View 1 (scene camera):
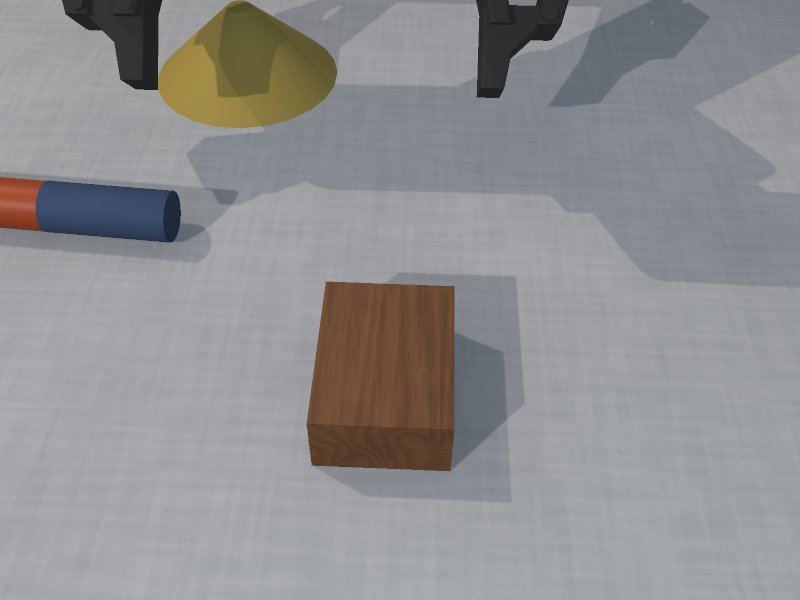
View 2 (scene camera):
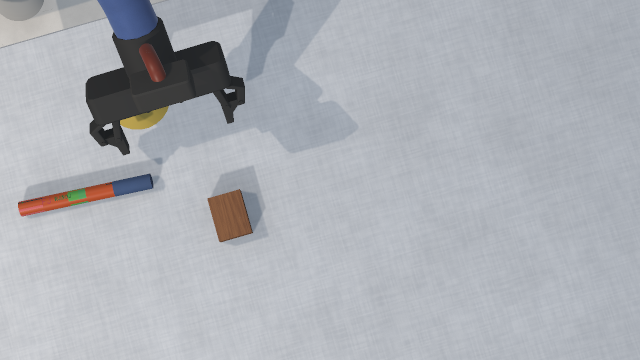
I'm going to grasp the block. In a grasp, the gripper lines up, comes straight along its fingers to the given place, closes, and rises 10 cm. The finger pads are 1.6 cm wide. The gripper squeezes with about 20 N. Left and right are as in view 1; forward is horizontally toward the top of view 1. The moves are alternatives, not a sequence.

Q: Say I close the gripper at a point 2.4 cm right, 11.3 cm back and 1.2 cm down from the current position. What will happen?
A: It's held firmly, and lifts cleanly.

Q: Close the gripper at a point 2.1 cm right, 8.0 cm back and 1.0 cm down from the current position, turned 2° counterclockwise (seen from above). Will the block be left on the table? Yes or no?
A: No

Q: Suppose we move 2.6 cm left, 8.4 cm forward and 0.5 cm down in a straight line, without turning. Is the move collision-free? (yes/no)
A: yes

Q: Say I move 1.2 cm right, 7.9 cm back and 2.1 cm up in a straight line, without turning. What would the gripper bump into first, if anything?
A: Nothing

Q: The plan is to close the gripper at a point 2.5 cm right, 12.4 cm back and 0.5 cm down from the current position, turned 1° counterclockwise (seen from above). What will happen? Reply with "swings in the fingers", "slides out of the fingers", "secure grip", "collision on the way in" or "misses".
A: misses

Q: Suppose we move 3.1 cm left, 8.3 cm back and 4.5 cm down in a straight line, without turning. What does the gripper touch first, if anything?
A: The marker

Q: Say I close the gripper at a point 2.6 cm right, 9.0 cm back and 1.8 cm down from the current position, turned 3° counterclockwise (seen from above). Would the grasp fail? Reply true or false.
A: false

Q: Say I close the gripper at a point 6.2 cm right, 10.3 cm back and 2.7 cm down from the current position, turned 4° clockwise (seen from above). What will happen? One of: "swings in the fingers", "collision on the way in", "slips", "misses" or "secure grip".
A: collision on the way in

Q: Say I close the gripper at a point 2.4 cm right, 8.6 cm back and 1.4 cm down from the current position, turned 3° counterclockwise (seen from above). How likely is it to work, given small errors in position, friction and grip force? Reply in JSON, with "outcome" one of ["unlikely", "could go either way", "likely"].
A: {"outcome": "likely"}

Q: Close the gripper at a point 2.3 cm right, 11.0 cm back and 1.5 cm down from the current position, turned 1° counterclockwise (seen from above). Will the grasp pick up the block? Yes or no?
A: Yes

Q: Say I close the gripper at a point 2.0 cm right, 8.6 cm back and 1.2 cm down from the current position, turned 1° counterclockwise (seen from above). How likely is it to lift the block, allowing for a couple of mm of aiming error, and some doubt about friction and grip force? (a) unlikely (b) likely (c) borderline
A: c

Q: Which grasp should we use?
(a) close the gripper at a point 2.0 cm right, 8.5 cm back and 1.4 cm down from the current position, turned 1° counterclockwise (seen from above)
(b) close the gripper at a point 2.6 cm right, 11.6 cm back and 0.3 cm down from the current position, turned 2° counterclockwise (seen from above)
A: (a)

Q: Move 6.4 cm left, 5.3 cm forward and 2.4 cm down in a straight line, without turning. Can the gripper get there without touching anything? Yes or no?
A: No
